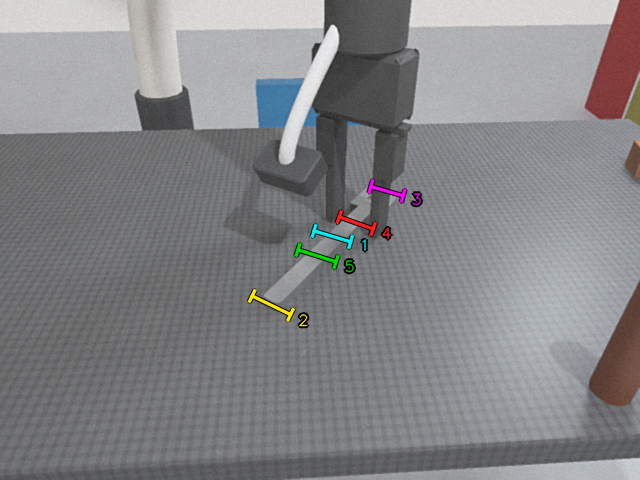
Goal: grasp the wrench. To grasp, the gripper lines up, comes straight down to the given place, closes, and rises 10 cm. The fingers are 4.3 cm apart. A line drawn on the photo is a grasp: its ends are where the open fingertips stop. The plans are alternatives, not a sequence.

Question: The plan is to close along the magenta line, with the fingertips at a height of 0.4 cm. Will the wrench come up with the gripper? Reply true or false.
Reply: false

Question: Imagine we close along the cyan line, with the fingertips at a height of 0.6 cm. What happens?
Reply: It's held firmly, and lifts cleanly.

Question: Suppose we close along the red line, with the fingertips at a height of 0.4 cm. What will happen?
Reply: It's held firmly, and lifts cleanly.

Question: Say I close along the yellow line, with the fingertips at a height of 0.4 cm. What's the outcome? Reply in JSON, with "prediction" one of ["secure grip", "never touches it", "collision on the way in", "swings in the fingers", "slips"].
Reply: {"prediction": "swings in the fingers"}
